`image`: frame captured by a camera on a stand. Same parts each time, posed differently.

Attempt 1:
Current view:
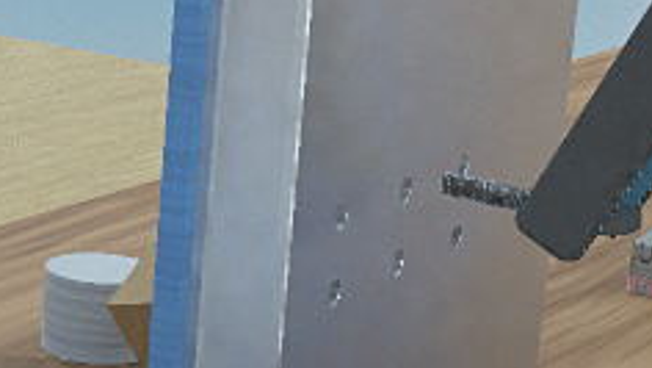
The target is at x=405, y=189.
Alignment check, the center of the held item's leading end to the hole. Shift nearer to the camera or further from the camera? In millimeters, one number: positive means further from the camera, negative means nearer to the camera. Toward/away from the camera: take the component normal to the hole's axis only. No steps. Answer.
2

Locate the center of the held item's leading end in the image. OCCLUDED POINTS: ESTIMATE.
x=444, y=182

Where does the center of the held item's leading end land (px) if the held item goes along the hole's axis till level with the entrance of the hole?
x=404, y=175

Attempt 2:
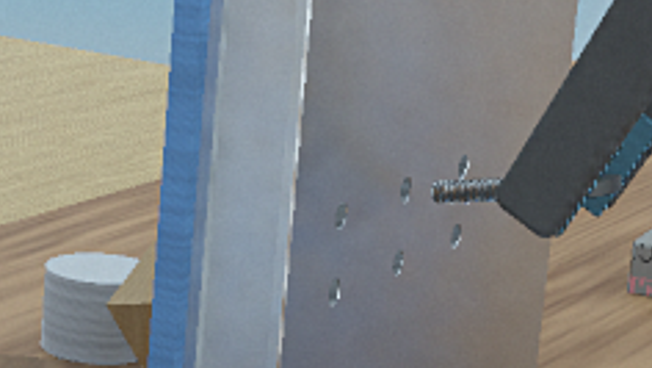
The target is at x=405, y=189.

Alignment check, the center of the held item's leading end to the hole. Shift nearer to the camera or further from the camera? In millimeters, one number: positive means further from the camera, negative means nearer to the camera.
-2

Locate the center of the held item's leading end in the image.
x=437, y=191

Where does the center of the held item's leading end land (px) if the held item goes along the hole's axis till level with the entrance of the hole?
x=411, y=187

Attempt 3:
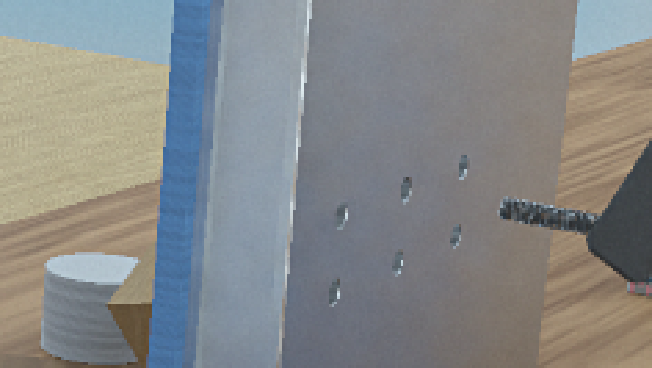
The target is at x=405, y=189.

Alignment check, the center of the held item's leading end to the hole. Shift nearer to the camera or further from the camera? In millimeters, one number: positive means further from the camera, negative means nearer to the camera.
0

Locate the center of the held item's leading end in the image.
x=503, y=208

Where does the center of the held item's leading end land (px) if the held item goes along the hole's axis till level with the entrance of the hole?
x=405, y=189

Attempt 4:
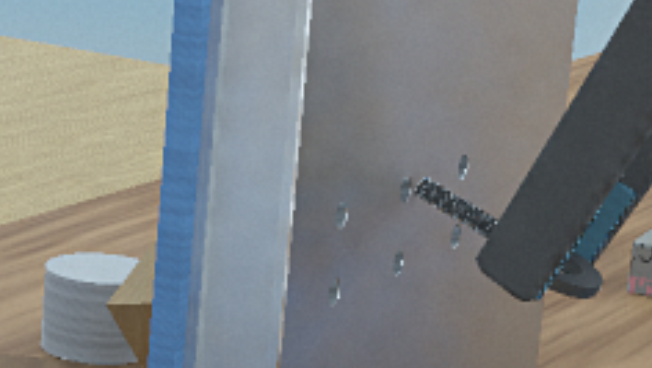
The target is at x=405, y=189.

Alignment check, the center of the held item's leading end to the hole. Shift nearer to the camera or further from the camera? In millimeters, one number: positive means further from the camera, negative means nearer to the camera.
-5

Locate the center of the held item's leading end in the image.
x=420, y=185

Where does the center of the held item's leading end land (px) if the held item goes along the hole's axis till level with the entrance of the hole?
x=416, y=184

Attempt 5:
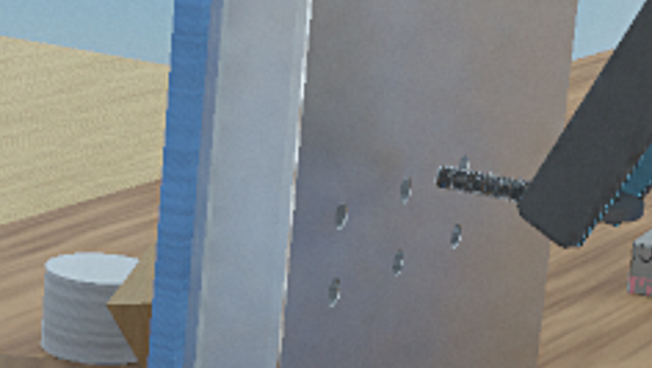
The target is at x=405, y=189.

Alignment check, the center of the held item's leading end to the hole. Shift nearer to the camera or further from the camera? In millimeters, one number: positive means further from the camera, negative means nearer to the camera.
-2

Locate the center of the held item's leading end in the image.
x=439, y=176

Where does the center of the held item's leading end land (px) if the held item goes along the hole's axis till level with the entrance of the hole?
x=413, y=171

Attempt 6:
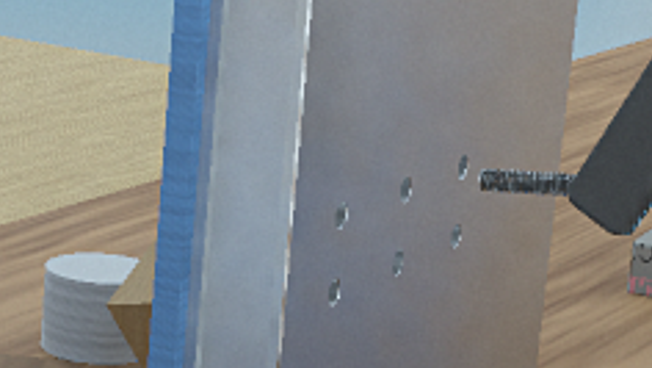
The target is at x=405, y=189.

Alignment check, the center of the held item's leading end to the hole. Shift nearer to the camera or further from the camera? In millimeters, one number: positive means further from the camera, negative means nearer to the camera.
1

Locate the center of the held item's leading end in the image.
x=482, y=179

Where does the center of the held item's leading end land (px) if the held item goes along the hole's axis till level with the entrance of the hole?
x=408, y=166

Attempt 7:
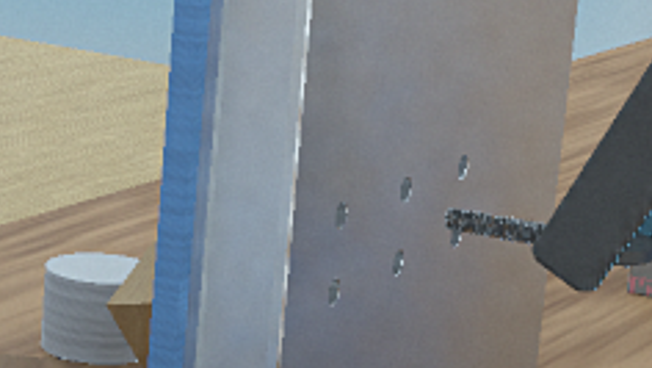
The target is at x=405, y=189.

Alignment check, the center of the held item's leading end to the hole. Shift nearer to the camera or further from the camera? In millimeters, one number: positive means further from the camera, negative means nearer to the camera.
1

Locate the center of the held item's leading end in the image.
x=448, y=218

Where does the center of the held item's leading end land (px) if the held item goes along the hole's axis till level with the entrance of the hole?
x=400, y=208

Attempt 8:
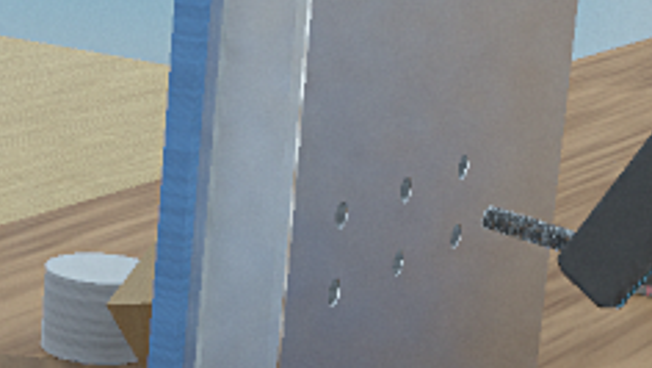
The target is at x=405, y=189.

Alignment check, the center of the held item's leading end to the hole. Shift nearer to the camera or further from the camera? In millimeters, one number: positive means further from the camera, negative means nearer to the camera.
9

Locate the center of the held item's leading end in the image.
x=487, y=216

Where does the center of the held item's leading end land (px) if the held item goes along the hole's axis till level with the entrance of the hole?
x=383, y=196
